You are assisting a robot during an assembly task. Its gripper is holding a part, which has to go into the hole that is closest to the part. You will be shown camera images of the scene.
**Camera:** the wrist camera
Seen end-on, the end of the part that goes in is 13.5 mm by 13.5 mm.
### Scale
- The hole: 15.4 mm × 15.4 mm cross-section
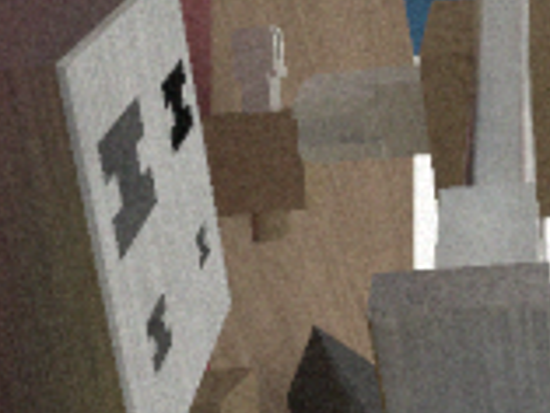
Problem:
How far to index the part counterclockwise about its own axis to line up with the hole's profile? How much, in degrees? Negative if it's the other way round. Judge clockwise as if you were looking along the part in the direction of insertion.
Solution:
-2

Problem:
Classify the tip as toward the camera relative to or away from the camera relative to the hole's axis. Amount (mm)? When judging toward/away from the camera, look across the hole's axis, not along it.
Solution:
Unclear from this view: probably between 9.0 mm toward and 1.0 mm away. I'd look again from closer, or from another side.

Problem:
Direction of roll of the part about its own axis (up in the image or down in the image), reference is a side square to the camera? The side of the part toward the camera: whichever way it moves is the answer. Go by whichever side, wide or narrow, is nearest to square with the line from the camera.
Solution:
down

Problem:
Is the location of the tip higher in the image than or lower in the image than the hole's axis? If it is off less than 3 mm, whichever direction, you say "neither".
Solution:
lower
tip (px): (300, 118)
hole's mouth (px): (177, 105)
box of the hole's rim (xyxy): [162, 59, 192, 153]
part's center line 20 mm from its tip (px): (399, 111)
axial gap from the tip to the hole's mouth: 25.0 mm
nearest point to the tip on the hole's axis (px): (300, 94)
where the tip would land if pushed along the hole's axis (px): (176, 130)
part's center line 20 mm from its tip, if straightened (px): (399, 109)
